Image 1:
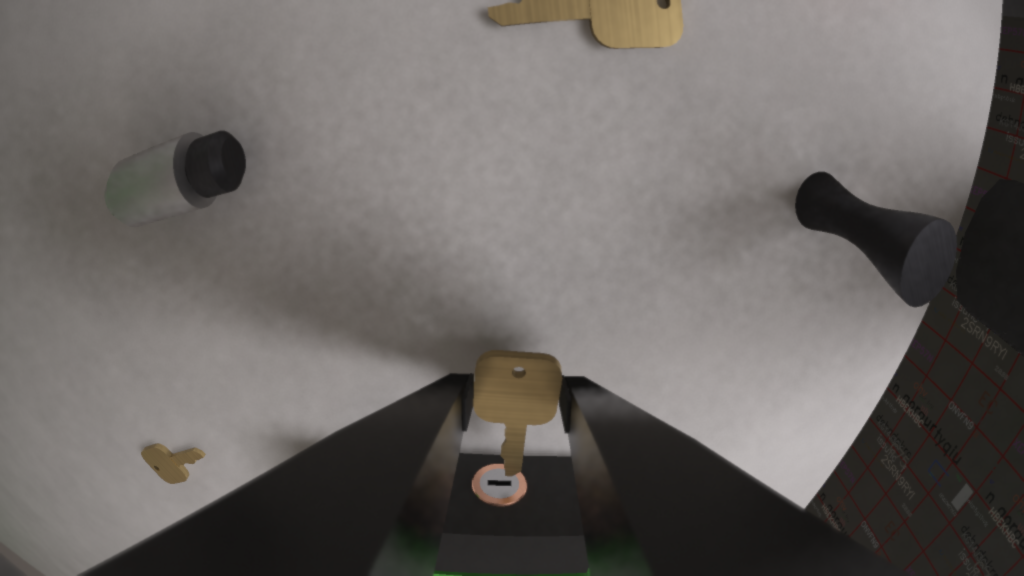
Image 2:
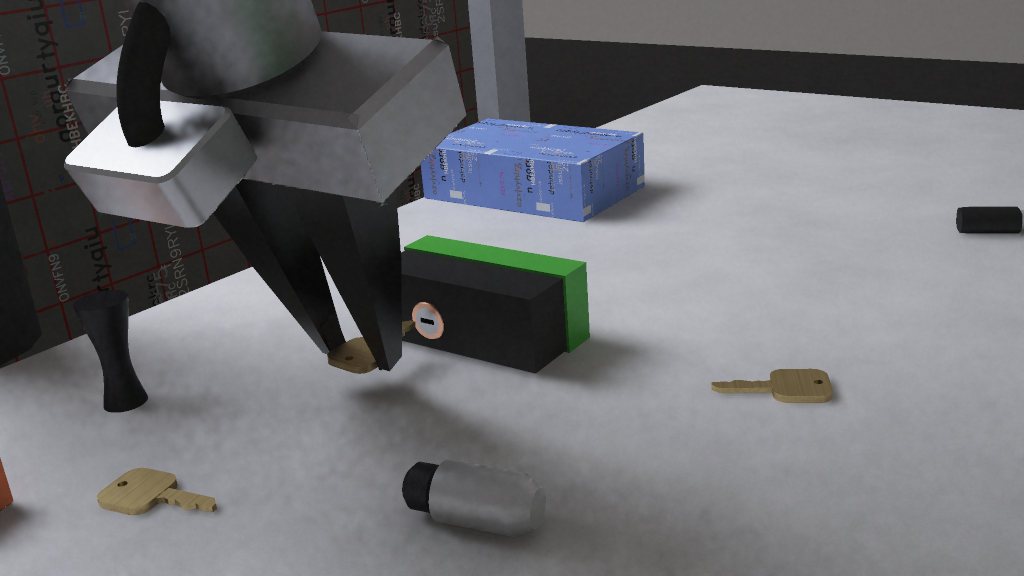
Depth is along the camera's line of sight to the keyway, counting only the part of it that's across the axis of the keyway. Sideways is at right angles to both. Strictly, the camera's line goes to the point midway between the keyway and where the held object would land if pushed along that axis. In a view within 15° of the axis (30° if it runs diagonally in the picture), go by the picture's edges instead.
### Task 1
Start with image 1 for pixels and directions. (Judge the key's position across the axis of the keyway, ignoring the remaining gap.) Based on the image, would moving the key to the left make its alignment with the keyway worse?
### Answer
No
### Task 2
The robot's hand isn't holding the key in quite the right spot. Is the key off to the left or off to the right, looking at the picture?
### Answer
It's off to the right.
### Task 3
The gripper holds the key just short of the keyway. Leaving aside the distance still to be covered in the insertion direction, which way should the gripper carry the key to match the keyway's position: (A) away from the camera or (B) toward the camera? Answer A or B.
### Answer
A
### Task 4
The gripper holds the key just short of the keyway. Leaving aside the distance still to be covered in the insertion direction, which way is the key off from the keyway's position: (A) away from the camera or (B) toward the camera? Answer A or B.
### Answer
B
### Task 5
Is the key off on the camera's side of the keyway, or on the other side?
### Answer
the camera's side
